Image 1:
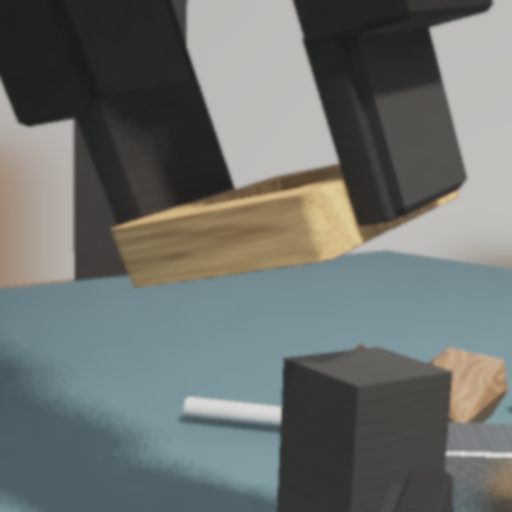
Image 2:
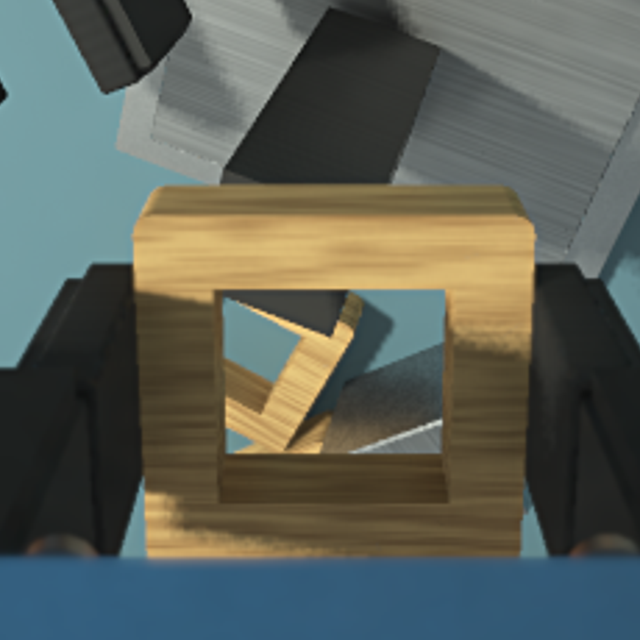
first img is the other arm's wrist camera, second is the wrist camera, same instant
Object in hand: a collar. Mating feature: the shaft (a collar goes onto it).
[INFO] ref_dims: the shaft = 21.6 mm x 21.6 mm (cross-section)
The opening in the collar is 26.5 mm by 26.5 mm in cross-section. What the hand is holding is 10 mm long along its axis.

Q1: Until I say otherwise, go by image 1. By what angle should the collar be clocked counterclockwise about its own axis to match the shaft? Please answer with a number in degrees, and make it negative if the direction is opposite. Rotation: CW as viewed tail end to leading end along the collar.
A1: -17
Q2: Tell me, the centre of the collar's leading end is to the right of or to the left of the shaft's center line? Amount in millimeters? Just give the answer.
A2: Left, 12.3 mm
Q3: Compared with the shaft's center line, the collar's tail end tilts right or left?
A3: Left
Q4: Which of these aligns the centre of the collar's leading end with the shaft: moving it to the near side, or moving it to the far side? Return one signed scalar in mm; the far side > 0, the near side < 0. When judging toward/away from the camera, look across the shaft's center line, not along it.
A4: -6.1
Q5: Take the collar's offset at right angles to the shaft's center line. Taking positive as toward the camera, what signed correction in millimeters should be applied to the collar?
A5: +6.1 mm
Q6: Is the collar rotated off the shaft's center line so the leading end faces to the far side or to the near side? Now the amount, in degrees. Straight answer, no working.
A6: Far side, 3°
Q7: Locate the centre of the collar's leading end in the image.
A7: (306, 239)
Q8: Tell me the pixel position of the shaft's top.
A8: (369, 364)
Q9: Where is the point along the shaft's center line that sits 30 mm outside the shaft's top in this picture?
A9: (379, 198)
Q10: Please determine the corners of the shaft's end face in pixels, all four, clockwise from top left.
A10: (283, 357), (378, 346), (453, 371), (358, 386)
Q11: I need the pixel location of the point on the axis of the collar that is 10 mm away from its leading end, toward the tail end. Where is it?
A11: (288, 185)
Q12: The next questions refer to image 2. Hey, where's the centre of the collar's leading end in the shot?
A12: (333, 355)
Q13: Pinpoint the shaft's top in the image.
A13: (278, 256)
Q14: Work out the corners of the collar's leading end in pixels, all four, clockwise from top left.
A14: (147, 184), (520, 184), (506, 513), (161, 513)
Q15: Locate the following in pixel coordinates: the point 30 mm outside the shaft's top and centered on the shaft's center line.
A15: (204, 403)
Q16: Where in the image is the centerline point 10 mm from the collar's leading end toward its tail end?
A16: (333, 397)
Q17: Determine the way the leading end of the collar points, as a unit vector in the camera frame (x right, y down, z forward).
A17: [0.00, -0.23, 0.97]
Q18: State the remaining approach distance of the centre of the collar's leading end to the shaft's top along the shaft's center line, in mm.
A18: 21.2 mm
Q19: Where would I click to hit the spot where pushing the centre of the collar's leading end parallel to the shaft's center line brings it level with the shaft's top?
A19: (372, 253)
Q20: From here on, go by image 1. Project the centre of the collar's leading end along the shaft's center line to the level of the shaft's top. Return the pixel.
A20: (300, 353)
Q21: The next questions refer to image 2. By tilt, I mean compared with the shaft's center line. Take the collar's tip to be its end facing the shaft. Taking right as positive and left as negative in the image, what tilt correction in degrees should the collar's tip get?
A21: 8°
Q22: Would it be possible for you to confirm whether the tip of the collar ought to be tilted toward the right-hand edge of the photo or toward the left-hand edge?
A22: It ought to be tilted toward the right-hand edge.
